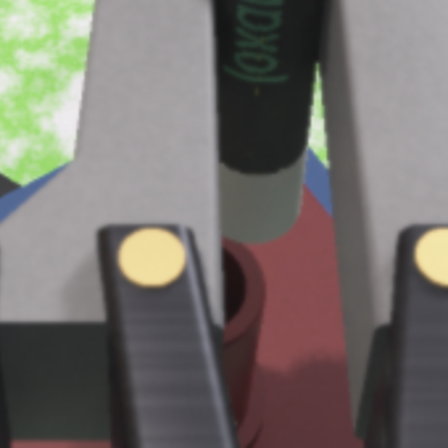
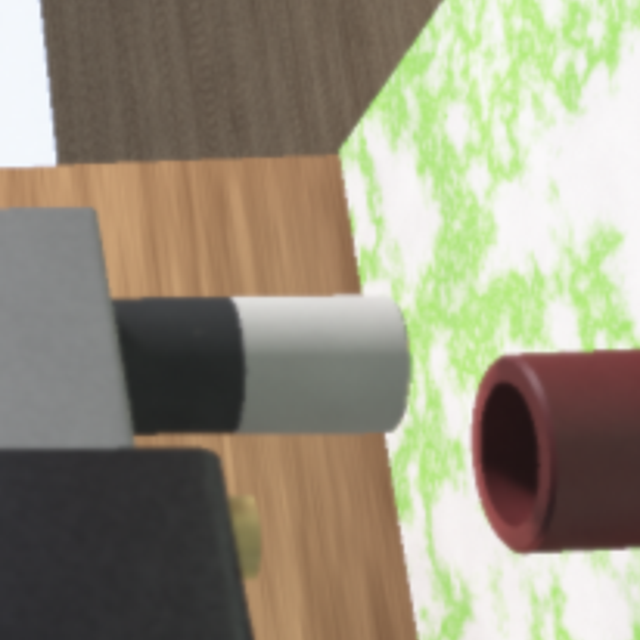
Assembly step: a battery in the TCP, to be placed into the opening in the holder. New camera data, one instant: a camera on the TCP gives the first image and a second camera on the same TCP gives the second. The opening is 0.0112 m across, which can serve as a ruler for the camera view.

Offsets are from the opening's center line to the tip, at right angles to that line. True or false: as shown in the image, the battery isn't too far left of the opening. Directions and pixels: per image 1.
True
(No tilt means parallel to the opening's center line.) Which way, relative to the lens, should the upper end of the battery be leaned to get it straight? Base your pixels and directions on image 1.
Toward the lens
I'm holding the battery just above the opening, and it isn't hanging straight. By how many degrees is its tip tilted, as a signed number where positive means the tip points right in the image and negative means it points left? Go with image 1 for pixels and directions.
2°
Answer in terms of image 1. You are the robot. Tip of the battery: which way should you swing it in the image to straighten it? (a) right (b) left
b
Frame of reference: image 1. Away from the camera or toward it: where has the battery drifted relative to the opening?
Away from it
